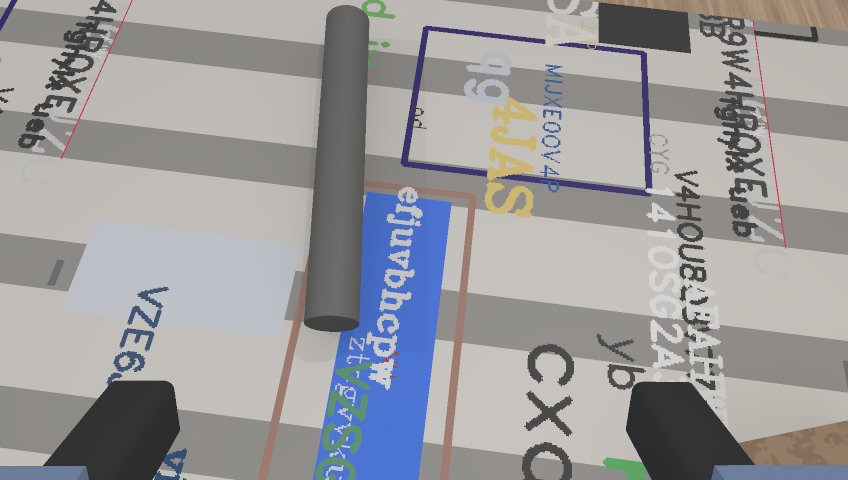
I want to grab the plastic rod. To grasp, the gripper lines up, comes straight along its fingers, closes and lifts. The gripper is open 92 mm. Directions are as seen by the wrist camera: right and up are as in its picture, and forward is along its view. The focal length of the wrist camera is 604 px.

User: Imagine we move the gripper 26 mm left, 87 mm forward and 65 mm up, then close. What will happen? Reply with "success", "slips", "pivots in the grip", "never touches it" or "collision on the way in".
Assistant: success

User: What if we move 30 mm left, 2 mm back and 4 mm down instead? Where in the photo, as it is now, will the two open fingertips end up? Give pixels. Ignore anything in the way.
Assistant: (30, 422) and (483, 423)

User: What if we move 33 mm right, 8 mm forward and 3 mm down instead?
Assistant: (345, 407) and (759, 407)
